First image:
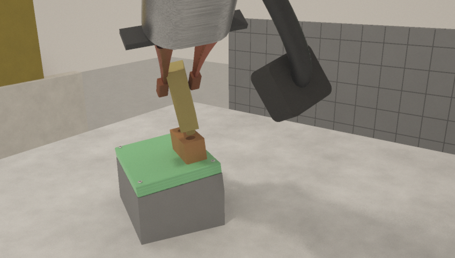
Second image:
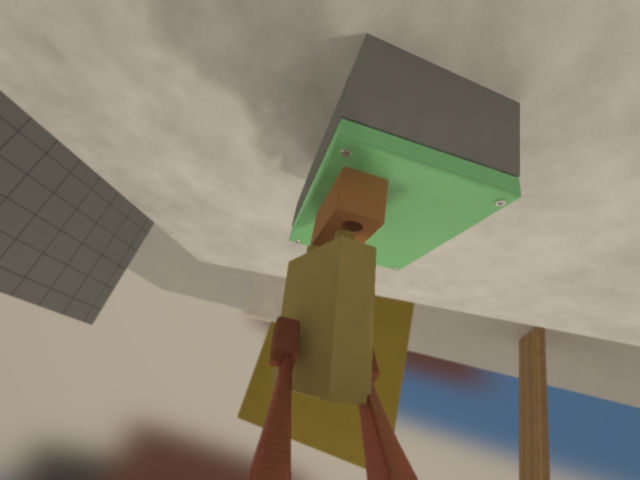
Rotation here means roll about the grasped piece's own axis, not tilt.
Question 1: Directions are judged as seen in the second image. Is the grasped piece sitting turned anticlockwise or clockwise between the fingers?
Clockwise
